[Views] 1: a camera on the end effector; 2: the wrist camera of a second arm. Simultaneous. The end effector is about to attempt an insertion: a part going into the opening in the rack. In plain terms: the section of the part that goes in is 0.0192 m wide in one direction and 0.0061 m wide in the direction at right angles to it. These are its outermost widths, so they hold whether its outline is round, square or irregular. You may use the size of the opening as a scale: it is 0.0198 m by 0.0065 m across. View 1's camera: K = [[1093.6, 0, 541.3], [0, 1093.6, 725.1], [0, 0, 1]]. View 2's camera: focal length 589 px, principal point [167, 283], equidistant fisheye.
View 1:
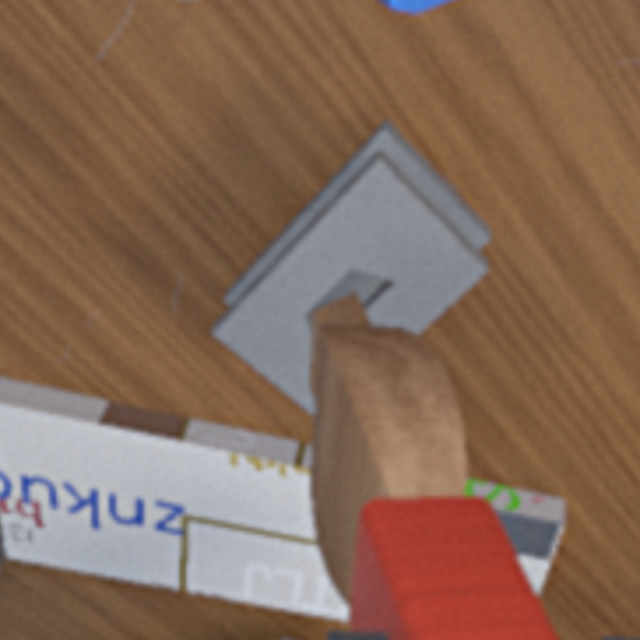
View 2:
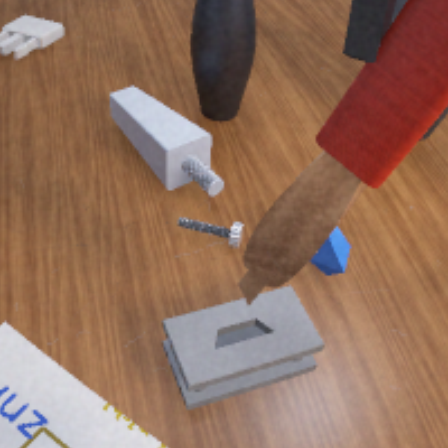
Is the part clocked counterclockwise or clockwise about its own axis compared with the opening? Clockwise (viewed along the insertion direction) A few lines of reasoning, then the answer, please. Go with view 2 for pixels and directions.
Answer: Across its tip, its midline runs from [248, 272] to [264, 286]
Matched to the opening, that would run from [253, 270] to [260, 288]
So it's rolled about 35° counterclockwise
=> Counterclockwise
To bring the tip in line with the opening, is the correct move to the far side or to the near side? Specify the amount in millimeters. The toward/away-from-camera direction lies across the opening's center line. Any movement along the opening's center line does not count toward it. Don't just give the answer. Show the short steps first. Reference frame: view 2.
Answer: View 2: tip at [256, 279], opening at [241, 331]
View 1: tip at [330, 347], opening at [342, 305]
Let g be the gap along the axis, d the offset away from view 2's camera, and s the offset to the right in view 2
s ≈ 2.0 mm
In view 2 it looks 15.1 mm out along the axis: 0.57 g + 0.82 d - 0.01 s = 15.1
In view 1 it looks 6.5 mm out along the axis: 0.5 g - 0.74 d - 0.45 s = 6.5
Solving: g = 20.7 mm, d = 4.0 mm
=> 4.0 mm to the near side
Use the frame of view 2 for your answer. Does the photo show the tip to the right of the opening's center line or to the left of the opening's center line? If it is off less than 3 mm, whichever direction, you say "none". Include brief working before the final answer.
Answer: Tip at [256, 279], opening at [241, 331]
Gap along the axis ≈ 20.7 mm
Pushed straight in, it lands at [249, 322]
Its miss has a component of 6.6 px right
Scale that way ≈ 3.28 px/mm
Offset = 6.6 / 3.28 = 2.0 mm
=> none
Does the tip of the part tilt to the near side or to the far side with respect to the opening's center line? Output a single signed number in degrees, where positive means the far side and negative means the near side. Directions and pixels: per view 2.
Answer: 3
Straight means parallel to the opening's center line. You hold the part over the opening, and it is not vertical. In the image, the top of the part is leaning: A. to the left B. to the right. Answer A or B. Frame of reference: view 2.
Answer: B
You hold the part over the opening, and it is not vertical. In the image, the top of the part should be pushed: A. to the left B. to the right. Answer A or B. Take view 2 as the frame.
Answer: A
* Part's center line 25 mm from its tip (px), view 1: [365, 434]
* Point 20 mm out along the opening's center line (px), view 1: [327, 369]
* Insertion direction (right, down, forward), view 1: [0.00, -0.76, 0.65]
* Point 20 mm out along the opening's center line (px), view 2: [247, 290]
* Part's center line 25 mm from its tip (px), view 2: [298, 227]
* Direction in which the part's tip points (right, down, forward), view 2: [-0.30, 0.51, 0.81]
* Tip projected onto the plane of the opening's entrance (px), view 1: [345, 281]
